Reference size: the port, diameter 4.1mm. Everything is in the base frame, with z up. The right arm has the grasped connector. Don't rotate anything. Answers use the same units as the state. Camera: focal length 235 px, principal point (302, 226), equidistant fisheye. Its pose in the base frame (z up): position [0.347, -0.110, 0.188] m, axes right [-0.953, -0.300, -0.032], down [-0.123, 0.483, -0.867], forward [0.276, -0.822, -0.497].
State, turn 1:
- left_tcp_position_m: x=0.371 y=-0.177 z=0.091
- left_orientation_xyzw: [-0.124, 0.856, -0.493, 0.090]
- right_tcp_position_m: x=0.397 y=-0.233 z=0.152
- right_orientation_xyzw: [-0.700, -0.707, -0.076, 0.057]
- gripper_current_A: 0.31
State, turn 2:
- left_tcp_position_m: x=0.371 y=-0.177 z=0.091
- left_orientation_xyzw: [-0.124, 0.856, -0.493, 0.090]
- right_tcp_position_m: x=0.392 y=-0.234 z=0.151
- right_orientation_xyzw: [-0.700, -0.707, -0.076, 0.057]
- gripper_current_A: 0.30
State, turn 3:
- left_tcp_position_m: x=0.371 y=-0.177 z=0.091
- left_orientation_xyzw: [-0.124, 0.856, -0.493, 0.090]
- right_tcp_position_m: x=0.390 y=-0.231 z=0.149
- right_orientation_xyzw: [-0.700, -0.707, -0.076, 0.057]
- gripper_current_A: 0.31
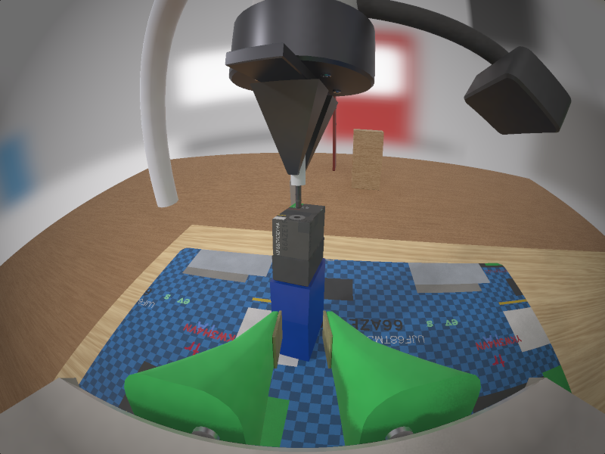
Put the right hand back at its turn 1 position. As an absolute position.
x=0.397 y=-0.233 z=0.152
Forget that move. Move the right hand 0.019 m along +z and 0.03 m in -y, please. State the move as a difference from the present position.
x=0.000 y=-0.030 z=0.019
